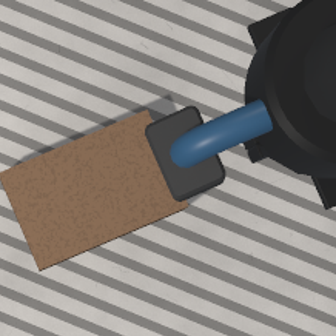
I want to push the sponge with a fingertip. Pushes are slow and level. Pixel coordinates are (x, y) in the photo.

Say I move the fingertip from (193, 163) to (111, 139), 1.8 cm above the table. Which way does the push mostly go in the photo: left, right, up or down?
left

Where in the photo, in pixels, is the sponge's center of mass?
(92, 192)

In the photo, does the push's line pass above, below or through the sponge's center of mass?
Above it

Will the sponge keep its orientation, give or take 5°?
No
